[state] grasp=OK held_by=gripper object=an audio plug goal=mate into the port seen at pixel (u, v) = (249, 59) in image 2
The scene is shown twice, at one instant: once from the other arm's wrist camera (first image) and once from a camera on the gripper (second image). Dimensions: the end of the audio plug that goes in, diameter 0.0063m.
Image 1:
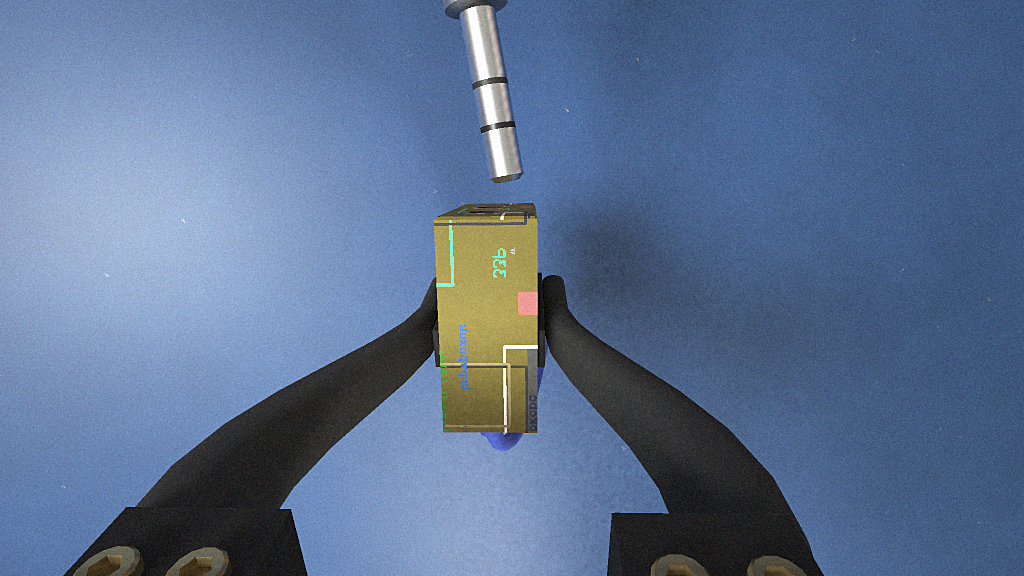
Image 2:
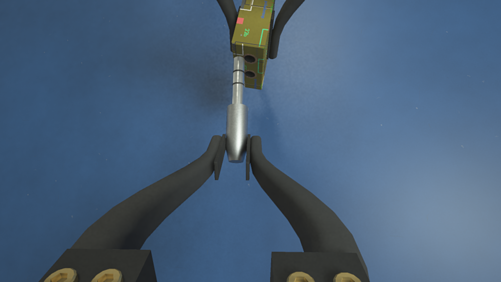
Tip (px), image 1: (507, 181)
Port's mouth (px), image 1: (485, 212)
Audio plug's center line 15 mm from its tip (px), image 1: (492, 96)
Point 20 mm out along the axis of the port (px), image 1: (483, 106)
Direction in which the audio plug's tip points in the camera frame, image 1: [0.18, 0.97, 0.17]
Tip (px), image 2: (239, 58)
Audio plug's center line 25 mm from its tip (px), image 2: (237, 99)
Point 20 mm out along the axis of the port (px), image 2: (243, 88)
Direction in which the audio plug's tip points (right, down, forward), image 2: [0.01, -0.96, 0.29]
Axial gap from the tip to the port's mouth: 6 mm
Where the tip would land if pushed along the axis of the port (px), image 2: (241, 49)
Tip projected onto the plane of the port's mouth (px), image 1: (508, 214)
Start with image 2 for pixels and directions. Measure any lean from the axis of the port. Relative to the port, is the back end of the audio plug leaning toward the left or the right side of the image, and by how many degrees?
Toward the right side, 10 degrees
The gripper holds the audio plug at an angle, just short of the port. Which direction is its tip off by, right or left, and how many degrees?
Left, 10 degrees
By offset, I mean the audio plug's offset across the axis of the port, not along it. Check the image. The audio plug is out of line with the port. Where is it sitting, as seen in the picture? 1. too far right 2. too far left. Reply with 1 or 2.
2
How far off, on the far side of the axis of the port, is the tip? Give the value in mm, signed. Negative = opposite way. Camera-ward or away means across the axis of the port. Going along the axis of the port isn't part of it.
-6
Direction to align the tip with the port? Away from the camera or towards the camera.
Away
